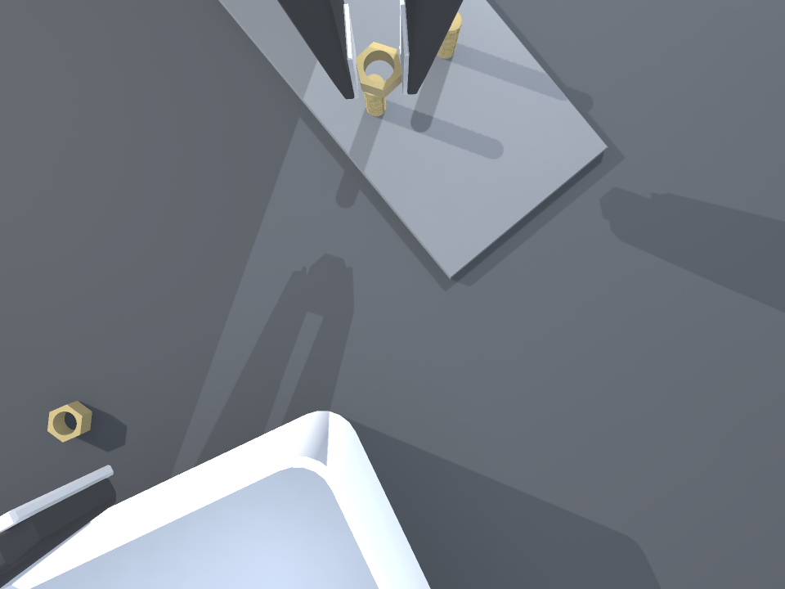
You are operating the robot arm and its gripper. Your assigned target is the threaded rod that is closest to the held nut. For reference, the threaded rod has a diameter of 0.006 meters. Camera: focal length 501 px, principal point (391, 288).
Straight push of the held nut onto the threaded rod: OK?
Not yet. Shift the held nut 1.6 mm to the left and 2.9 mm away from the viewer. Then push it straight on.
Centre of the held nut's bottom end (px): (379, 75)
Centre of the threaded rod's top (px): (373, 84)
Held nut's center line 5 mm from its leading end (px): (378, 66)
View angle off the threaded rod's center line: 22°
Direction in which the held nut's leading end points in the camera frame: [0.00, -0.02, 1.00]
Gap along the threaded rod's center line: 12.6 mm
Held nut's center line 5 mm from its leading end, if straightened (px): (378, 65)
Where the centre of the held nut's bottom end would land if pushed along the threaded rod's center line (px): (381, 95)
